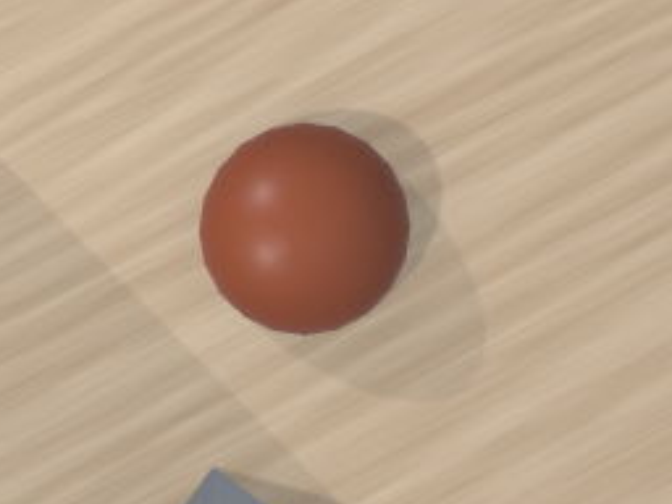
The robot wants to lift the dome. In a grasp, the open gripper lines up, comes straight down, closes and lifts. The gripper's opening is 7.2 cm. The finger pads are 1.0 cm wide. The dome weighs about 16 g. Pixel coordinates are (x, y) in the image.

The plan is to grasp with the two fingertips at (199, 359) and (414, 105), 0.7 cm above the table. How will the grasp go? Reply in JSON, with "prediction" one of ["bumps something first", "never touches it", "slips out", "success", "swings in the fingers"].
{"prediction": "success"}
